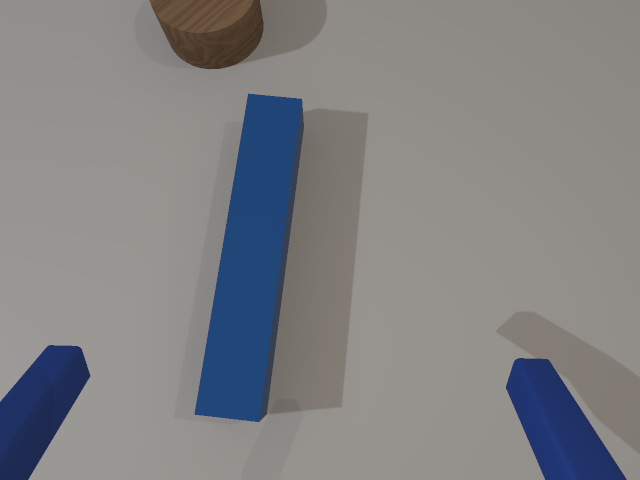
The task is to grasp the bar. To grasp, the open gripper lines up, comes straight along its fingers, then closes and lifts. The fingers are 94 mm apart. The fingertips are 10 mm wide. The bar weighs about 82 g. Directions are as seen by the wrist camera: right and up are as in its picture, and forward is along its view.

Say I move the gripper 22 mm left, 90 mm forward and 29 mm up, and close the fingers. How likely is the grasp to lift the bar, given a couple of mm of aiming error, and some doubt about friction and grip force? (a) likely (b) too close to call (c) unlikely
a

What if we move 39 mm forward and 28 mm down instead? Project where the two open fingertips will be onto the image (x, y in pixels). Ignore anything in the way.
[151, 419] and [456, 428]

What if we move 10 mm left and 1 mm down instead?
[43, 367] and [466, 379]

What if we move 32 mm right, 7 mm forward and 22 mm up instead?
[236, 261] and [632, 272]

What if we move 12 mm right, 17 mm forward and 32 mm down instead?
[163, 468] and [527, 479]

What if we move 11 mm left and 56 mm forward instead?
[137, 319] and [410, 326]
